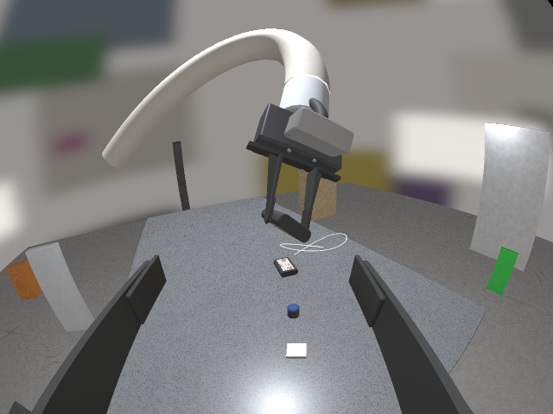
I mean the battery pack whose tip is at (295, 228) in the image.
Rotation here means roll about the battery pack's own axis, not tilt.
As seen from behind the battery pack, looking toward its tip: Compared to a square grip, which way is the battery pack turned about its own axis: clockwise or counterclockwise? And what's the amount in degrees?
counterclockwise, 17.4 degrees
